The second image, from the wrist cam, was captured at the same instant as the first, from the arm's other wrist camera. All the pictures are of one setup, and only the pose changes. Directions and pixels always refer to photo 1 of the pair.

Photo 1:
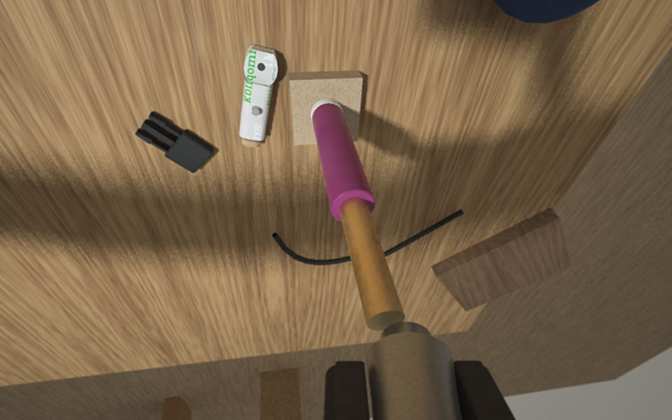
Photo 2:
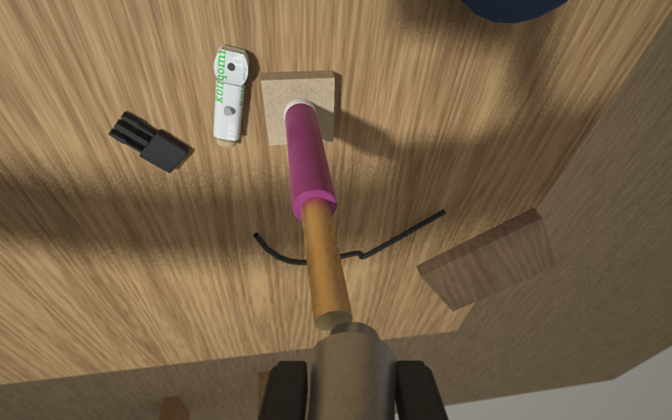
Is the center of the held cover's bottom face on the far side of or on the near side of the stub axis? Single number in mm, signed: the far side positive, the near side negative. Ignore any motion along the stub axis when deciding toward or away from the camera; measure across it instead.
8
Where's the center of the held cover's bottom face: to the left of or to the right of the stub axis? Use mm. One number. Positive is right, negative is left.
5
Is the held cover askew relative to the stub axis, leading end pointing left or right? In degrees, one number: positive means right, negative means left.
9.0
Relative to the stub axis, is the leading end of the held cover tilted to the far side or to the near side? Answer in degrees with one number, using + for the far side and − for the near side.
17.6
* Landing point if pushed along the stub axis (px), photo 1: [401, 326]

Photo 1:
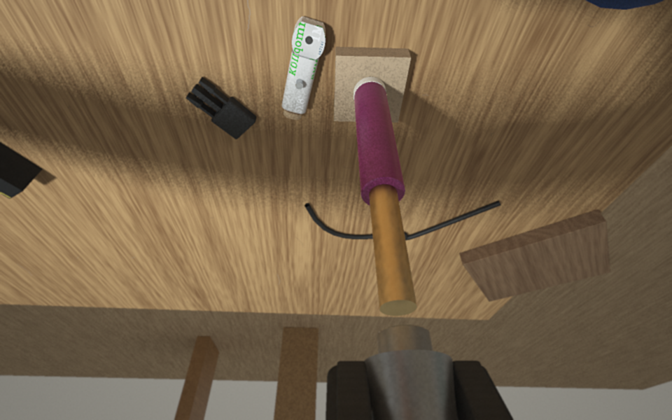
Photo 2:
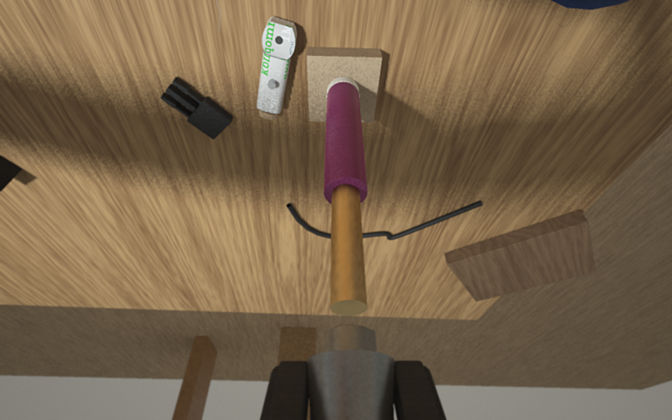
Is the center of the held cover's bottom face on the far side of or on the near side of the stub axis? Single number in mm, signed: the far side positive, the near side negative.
-3
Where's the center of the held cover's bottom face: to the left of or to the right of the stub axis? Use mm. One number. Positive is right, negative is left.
0
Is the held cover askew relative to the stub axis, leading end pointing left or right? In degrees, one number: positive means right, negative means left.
0.4
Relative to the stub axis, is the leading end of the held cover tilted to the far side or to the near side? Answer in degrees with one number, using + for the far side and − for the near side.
-1.5
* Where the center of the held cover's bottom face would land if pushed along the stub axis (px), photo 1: [399, 305]

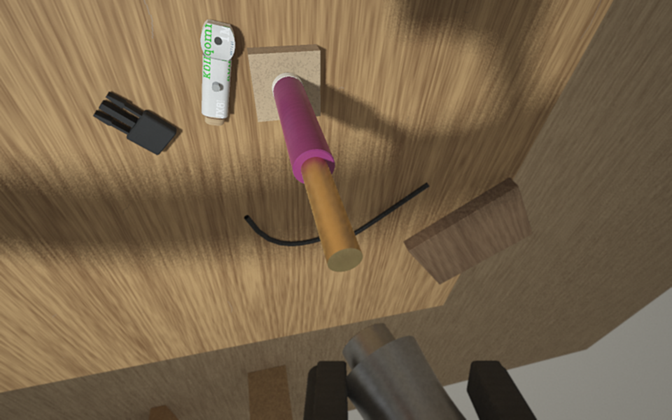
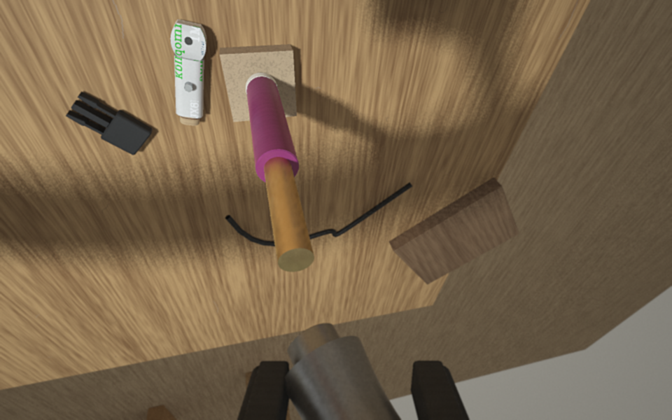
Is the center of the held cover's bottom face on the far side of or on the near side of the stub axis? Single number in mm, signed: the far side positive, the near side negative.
12
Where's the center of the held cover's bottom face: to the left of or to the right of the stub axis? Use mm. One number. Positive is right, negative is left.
-2
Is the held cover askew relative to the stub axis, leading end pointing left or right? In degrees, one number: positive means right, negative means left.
-14.4
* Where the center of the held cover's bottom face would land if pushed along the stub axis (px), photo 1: [345, 278]
